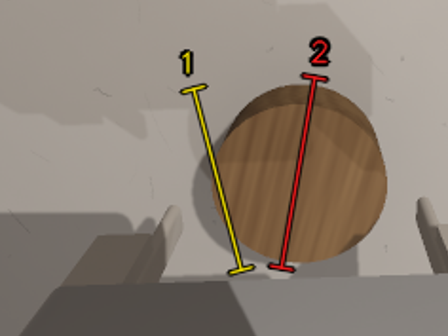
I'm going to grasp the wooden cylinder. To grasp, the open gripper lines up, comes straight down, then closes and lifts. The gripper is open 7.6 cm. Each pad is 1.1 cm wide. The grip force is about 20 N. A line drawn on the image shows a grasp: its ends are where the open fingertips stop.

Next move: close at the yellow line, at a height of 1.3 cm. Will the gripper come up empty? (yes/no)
yes
